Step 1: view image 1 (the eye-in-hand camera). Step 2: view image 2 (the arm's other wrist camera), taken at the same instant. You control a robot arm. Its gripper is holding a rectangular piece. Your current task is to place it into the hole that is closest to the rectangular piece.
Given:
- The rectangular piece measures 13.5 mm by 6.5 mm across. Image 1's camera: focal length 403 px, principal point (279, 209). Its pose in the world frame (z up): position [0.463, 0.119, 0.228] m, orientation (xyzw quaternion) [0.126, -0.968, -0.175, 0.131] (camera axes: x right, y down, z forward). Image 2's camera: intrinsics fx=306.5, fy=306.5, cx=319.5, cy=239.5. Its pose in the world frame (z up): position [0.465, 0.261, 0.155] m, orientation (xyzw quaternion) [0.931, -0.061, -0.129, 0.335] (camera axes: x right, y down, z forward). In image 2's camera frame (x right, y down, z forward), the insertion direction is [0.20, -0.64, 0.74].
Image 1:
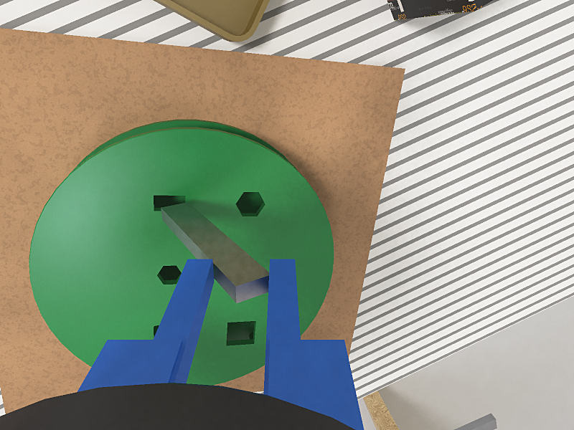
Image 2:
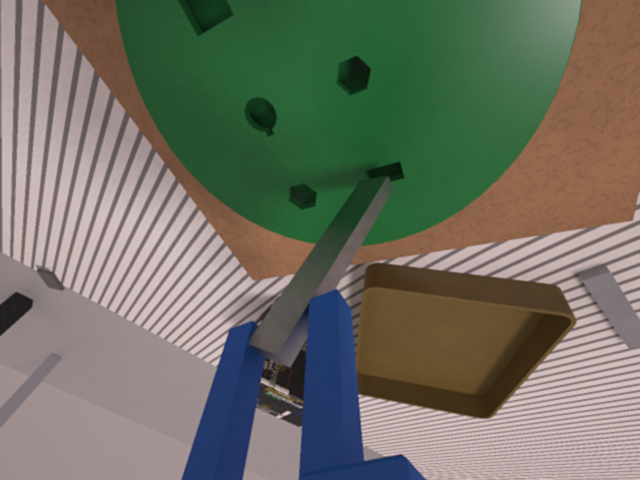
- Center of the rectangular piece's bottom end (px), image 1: (175, 211)
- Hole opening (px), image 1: (169, 203)
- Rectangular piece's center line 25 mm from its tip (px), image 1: (193, 229)
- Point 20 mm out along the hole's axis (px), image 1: (167, 218)
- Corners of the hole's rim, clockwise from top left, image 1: (153, 195), (185, 195), (185, 211), (153, 210)
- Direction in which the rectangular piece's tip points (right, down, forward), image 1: [-0.53, -0.32, 0.79]
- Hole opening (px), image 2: (384, 174)
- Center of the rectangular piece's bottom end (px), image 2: (376, 184)
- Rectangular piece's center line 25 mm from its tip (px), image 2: (351, 223)
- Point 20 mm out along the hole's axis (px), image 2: (382, 199)
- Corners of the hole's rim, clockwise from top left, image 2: (365, 171), (400, 161), (404, 178), (370, 187)
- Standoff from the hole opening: 8.5 mm
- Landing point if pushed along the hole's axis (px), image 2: (377, 174)
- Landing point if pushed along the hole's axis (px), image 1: (175, 204)
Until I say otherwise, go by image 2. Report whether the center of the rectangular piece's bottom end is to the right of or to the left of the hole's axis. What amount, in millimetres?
3.1 mm left
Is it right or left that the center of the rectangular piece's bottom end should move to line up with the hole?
Right
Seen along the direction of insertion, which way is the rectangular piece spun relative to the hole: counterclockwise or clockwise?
It's spun counterclockwise.
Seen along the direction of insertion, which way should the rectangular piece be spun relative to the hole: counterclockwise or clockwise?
It should be spun clockwise.
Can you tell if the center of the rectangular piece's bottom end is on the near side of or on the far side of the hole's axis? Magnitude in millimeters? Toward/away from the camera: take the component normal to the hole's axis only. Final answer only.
0.4 mm to the far side
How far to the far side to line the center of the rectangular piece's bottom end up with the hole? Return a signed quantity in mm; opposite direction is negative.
-0.4
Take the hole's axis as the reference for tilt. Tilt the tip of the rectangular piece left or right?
Left
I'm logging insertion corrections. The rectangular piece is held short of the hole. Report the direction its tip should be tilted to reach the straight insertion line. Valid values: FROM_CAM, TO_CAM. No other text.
FROM_CAM
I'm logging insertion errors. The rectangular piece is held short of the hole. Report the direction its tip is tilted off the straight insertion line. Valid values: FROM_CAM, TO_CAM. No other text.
TO_CAM
